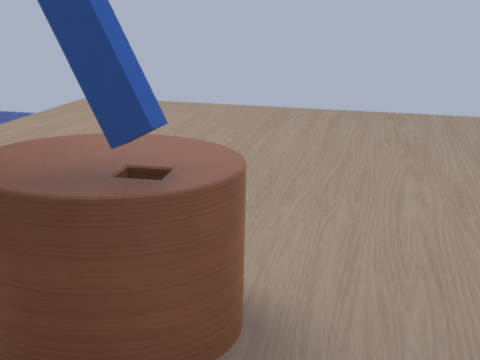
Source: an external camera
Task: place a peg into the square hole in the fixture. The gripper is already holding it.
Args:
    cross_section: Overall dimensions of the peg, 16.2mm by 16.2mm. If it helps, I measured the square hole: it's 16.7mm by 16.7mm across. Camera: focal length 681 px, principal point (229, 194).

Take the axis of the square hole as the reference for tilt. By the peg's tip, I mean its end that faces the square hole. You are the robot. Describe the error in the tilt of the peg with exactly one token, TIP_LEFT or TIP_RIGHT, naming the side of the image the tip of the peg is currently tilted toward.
TIP_RIGHT

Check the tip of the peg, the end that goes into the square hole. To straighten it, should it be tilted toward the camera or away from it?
Away from it

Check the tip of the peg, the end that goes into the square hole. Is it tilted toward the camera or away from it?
Toward the camera
